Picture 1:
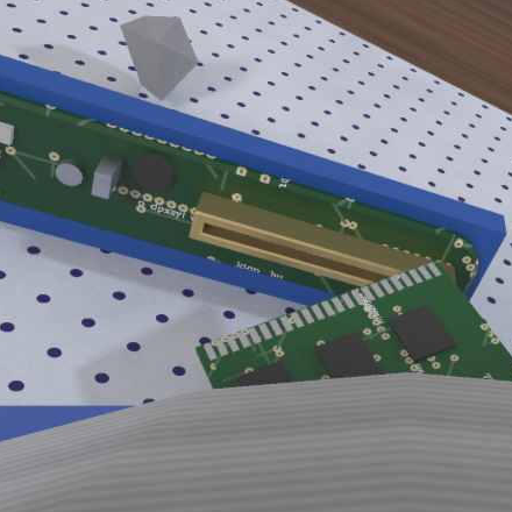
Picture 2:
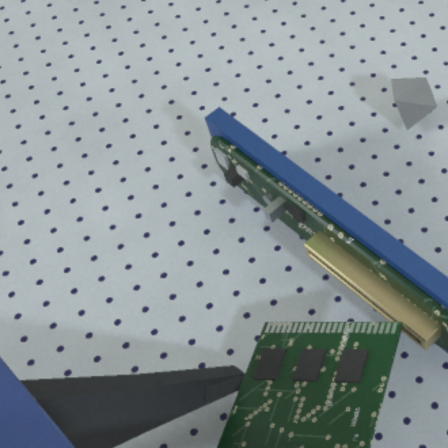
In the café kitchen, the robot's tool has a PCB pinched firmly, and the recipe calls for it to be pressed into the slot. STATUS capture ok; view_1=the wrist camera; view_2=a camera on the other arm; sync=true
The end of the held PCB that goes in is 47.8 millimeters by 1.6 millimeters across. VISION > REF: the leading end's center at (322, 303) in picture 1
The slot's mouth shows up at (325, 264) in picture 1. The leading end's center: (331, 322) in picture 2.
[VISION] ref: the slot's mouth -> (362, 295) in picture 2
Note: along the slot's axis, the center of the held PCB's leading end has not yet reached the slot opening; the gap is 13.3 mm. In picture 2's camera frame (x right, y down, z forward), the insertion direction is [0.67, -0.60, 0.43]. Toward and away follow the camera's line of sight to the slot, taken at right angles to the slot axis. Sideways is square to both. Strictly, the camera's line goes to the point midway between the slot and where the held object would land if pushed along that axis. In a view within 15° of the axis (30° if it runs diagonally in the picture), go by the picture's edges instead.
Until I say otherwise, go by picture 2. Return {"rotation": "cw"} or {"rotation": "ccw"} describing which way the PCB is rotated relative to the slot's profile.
{"rotation": "ccw"}

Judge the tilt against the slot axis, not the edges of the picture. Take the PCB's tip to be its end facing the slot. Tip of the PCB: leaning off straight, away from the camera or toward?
Away

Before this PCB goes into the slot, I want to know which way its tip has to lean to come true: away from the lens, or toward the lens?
Toward the lens

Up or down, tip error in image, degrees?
Up 25°

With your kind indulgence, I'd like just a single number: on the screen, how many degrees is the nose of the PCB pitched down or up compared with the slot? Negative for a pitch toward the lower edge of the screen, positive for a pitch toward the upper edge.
+25°

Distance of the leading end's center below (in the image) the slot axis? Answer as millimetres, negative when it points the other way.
-0.5

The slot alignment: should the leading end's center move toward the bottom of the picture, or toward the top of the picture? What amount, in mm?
down, 0.5 mm

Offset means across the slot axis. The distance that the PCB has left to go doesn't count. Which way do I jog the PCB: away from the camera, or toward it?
away

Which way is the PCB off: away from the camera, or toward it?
toward

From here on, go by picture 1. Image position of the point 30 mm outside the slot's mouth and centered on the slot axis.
(311, 374)

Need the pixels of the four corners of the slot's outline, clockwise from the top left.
(204, 223), (442, 293), (438, 301), (201, 233)

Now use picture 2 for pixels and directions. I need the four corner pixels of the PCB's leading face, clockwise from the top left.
(266, 321), (400, 321), (402, 324), (268, 324)

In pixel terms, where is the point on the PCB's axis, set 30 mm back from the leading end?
(301, 414)

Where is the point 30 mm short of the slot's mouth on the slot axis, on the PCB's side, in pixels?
(292, 363)

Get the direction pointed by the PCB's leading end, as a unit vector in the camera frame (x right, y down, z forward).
[0.23, -0.75, 0.62]

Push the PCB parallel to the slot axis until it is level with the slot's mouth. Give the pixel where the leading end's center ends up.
(362, 293)

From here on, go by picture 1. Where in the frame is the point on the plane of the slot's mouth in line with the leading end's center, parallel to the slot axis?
(328, 258)

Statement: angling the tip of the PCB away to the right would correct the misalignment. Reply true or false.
true

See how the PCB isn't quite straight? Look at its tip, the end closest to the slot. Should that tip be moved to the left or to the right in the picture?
Right
